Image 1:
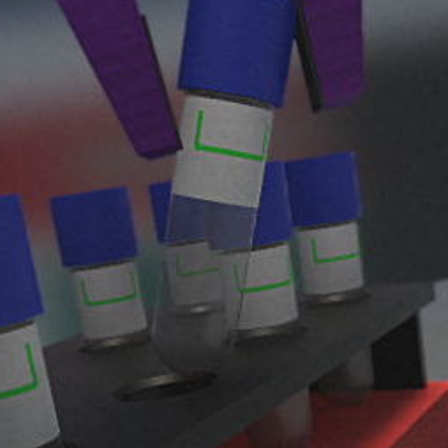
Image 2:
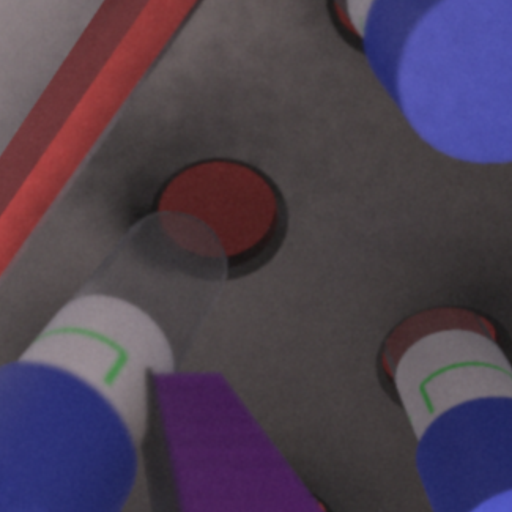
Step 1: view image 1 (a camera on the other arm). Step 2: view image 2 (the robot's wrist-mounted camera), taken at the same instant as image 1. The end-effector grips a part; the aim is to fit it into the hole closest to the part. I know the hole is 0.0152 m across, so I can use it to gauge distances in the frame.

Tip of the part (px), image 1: (188, 374)
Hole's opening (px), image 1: (165, 386)
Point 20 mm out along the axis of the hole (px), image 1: (142, 260)
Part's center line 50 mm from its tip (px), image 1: (237, 48)
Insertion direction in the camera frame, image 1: [0.15, 0.95, 0.27]
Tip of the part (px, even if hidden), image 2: (186, 243)
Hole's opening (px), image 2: (218, 220)
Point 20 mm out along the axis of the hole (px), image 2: (230, 303)
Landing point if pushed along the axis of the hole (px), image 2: (186, 241)
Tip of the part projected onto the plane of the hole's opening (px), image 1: (189, 377)
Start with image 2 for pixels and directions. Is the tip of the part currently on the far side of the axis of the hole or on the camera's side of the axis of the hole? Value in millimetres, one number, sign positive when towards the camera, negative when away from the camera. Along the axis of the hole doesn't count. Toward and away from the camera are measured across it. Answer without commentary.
-3
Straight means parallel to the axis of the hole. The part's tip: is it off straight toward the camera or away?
Away, by 4°.
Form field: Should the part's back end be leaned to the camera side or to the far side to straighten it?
The back end should be leaned 4° to the far side.
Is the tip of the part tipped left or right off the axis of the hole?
Right
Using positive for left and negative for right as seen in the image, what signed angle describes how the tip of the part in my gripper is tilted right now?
-18°
